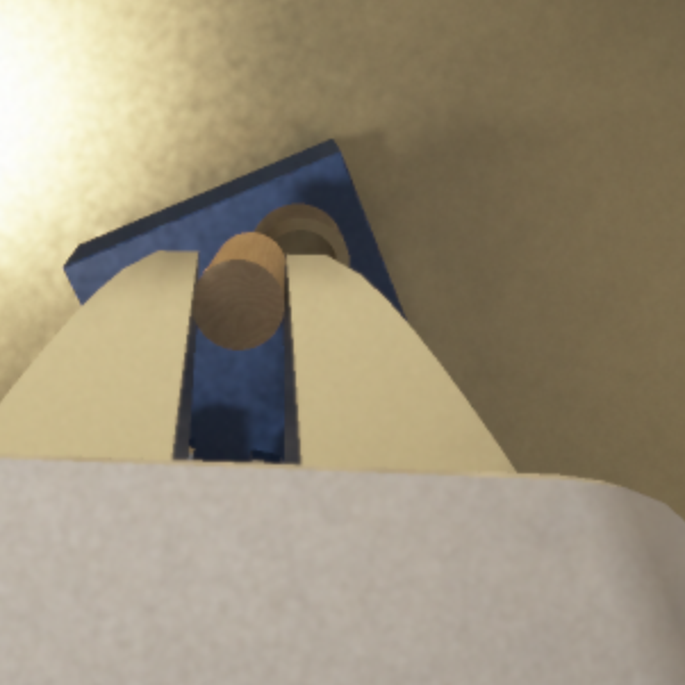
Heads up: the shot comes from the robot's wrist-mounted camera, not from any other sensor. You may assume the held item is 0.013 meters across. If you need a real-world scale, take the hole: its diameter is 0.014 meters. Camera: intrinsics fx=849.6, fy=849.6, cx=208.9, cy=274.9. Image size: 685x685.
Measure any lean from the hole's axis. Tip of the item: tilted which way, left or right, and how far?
2° to the right
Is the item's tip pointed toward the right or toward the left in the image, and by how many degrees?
Toward the right, 2°
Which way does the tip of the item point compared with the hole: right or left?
Right
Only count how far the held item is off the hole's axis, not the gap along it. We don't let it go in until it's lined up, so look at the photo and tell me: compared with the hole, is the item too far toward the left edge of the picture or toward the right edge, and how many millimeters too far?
Toward the left edge, 9.0 mm
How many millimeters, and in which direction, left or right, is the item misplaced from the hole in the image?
9.0 mm, left
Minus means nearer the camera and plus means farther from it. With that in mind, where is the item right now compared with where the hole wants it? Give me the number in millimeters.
-2.2 mm
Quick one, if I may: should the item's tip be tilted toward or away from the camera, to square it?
Toward
